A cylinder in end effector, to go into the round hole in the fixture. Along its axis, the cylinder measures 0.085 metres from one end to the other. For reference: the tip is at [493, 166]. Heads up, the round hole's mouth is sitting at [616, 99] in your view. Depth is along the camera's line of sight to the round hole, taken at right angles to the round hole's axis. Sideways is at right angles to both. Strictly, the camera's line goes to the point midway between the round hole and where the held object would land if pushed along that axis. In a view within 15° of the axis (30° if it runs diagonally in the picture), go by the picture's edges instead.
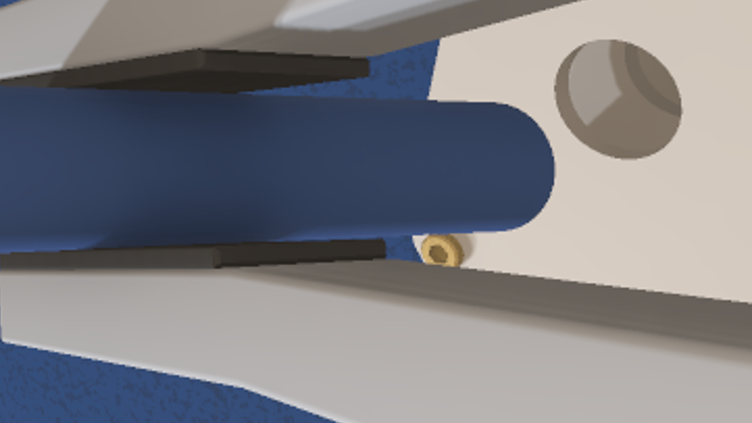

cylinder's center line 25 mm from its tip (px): [306, 167]
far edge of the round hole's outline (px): [566, 126]
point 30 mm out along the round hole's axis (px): [442, 194]
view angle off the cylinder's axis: 33 deg
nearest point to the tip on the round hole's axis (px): [493, 166]
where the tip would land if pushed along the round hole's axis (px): [615, 99]
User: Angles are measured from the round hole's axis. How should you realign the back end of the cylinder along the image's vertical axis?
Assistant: Tilt it down
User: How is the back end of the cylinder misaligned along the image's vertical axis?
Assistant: Tilted up
